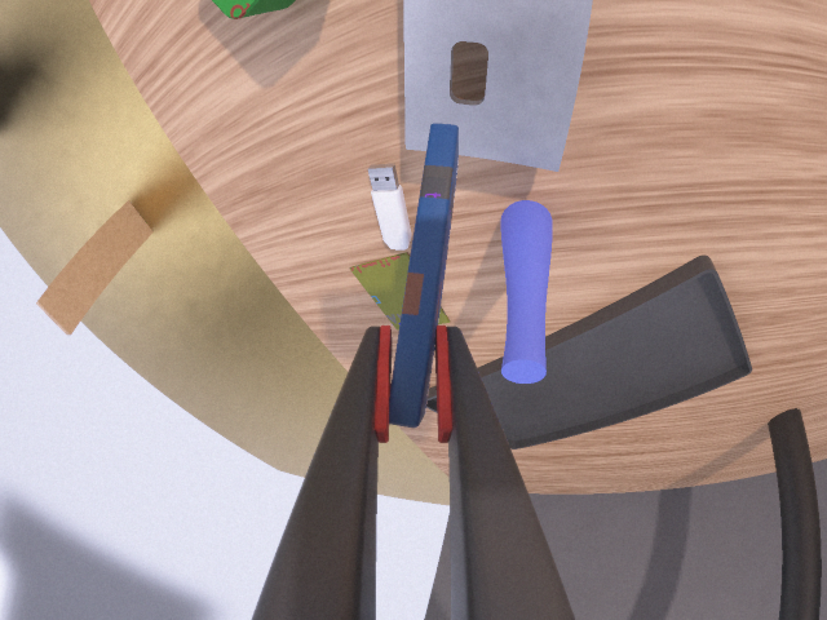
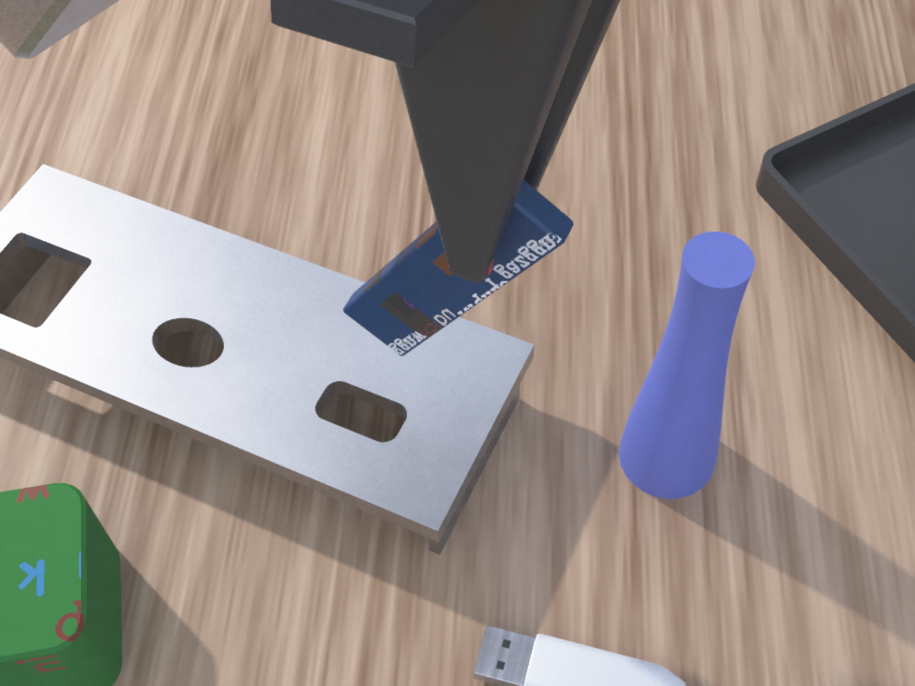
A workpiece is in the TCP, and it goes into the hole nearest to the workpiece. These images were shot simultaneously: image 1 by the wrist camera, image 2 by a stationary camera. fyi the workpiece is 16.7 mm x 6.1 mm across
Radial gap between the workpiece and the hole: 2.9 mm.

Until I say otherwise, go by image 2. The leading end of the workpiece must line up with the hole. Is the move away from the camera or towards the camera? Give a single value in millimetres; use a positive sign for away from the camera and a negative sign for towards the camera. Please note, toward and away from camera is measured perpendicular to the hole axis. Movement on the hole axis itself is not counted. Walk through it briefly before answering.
Image 2: tip at (377,325), hole at (361,411)
Image 1: tip at (445,143), hole at (468,73)
Let g be the gap along the axis, d the offset away from image 2's camera, and s the offset to the right in image 2
s ≈ 6.8 mm
In image 2 it looks 17.6 mm out along the axis: 0.52 g + 0.85 d - 0.02 s = 17.6
In image 1 it looks 17.4 mm out along the axis: 0.22 g - 0.81 d + 0.54 s = 17.4
Solving: g = 42.8 mm, d = -5.3 mm
Answer: 5.3

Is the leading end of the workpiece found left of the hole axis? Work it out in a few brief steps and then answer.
Tip at (377,325), hole at (361,411)
Gap along the axis ≈ 42.8 mm
Pushed straight in, it lands at (391,425)
Its miss has a component of 27.7 px right
Scale that way ≈ 4.08 px/mm
Offset = 27.7 / 4.08 = 6.8 mm
Answer: no

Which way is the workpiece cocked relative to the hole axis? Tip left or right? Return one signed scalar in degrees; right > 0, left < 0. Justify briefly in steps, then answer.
Tip at (377,325)
50 mm back along its center line: (498,231)
If it were straight, that would be at (356,165)
The difference has a component of 130.2 px right
At about 5.54 px/mm, that's 130.2 / 5.54 = 23.5 mm
Its rear end leans asin(23.5 / 50) = 28° that way, so its tip points left
Answer: -28

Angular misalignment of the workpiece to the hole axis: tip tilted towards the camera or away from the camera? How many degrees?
away, 18°

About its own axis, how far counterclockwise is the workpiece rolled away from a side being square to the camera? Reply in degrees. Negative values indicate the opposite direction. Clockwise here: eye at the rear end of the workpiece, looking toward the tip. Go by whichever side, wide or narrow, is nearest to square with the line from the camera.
17
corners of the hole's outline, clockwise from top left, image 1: (451,40), (489,44), (483,106), (448,102)
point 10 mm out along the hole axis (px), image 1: (465,79)
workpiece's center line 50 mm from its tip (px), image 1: (415,360)
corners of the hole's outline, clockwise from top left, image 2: (332,376), (412,408), (390,446), (309,414)
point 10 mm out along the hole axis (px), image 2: (357,389)
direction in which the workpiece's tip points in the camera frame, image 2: [-0.50, 0.32, 0.81]
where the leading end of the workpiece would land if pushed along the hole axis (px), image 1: (465,97)

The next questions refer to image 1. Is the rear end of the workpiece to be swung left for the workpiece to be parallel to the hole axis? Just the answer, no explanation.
yes

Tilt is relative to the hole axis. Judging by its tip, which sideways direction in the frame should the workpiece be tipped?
Right

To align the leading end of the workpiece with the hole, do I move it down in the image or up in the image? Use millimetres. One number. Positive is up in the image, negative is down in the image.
8.7
